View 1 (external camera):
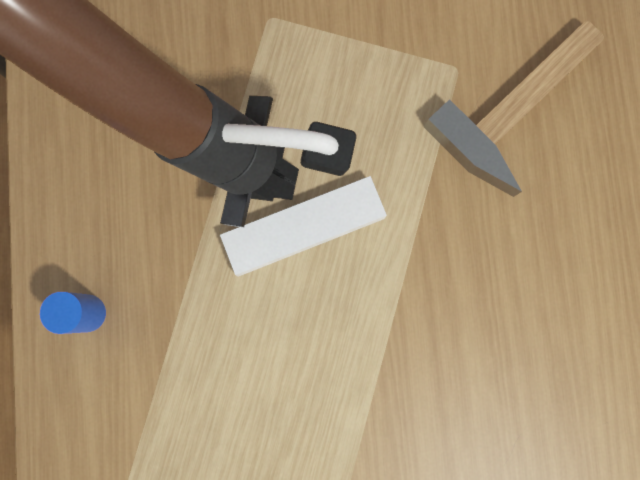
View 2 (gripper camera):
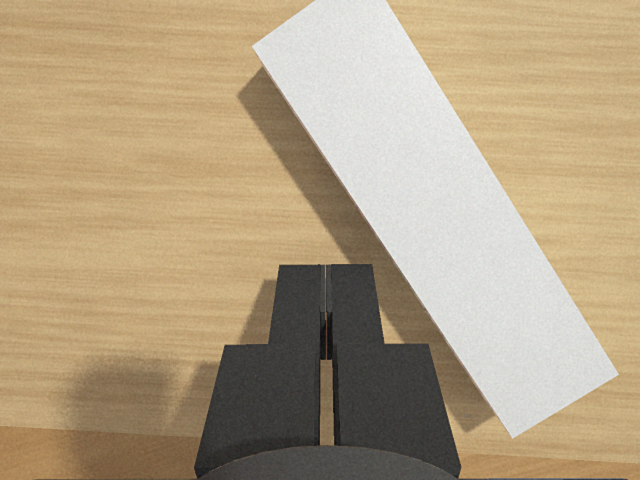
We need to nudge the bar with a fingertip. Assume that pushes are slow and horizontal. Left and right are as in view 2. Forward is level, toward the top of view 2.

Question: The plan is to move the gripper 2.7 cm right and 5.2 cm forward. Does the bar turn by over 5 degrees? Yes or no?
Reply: Yes

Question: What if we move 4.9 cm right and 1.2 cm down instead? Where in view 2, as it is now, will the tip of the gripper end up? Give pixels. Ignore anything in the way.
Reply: [455, 280]

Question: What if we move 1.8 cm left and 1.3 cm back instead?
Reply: [274, 324]
